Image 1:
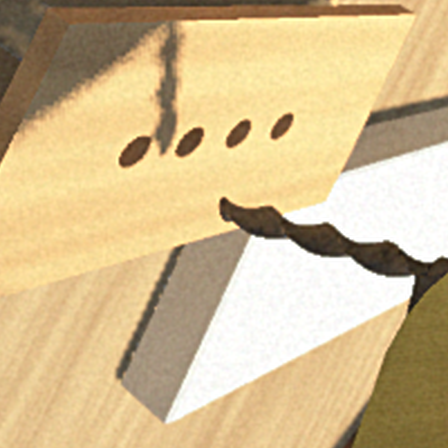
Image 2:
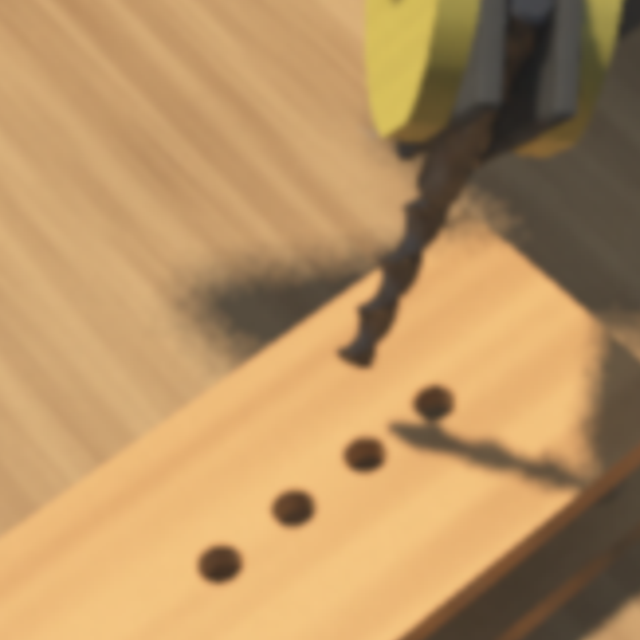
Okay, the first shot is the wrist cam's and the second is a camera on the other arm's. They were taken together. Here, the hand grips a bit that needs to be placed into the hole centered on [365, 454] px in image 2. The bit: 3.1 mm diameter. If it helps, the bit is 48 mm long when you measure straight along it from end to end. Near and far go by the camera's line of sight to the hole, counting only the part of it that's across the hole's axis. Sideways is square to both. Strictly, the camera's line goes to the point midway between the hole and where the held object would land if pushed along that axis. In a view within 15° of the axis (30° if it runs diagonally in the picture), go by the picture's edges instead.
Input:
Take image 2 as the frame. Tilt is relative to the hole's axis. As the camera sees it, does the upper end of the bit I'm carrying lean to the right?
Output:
Yes
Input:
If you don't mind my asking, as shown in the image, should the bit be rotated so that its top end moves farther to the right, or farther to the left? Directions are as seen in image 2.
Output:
Its top end should move 16° farther to the left.
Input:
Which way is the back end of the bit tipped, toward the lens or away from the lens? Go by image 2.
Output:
Toward the lens
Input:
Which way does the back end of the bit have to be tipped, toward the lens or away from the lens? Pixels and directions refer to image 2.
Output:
Away from the lens
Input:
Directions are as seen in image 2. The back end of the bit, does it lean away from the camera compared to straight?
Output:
No
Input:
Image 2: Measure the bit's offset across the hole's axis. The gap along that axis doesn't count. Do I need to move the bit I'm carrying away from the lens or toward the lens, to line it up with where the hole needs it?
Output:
I need to move it toward the lens.
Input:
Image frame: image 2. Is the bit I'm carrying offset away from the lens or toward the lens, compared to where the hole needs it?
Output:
It's offset away from the lens.
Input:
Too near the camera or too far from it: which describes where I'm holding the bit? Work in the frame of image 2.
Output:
Too far from it.
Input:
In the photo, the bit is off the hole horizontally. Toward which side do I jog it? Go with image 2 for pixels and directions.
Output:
The left side
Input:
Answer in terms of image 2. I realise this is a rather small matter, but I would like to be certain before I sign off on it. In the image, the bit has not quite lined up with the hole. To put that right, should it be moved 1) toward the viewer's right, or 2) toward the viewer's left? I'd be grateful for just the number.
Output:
2
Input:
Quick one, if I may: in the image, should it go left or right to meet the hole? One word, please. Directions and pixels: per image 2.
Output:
left
